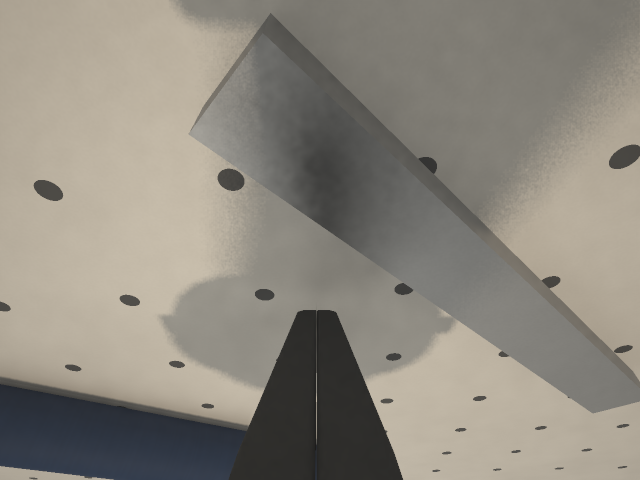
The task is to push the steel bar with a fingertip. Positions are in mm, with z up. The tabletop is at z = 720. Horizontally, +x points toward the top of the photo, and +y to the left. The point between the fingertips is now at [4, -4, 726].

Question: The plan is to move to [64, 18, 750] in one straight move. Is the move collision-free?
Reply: Yes.
